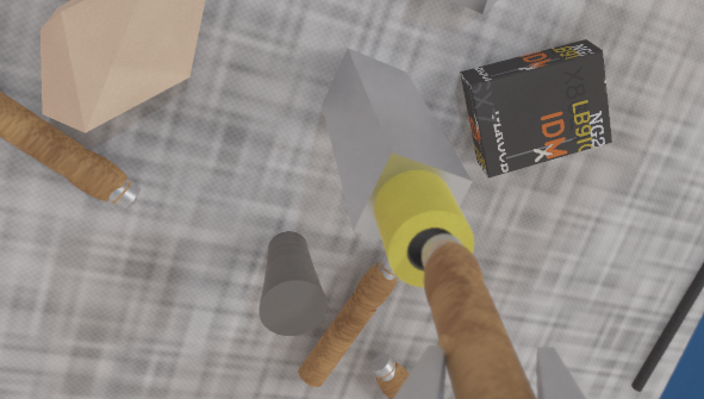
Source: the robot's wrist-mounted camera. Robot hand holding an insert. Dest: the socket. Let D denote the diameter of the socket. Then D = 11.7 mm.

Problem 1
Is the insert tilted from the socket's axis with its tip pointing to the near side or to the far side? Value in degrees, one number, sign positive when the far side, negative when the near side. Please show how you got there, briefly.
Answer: If it were straight, the insert would be seen about 34° from end-on
It's seen about 27° from end-on
Its back end leans 34 - 27 = 7° to the near side, so its tip points to the far side
Answer: 7
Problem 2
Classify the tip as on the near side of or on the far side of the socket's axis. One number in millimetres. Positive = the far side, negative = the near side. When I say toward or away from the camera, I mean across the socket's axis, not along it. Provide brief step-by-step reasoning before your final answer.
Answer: Tip at (442, 253), socket at (431, 249)
Gap along the axis ≈ 11.0 mm
Pushed straight in, it lands at (432, 230)
Its miss has a component of 17.4 px to the near side
Scale that way ≈ 3.34 px/mm
Offset = 17.4 / 3.34 = 5.2 mm
Answer: -5.2
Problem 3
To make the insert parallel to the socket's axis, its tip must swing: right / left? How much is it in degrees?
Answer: left, 2 deg
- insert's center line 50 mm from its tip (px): (485, 373)
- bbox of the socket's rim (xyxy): [409, 229, 454, 269]
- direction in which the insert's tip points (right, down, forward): [-0.22, -0.28, 0.93]
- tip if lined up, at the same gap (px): (441, 273)
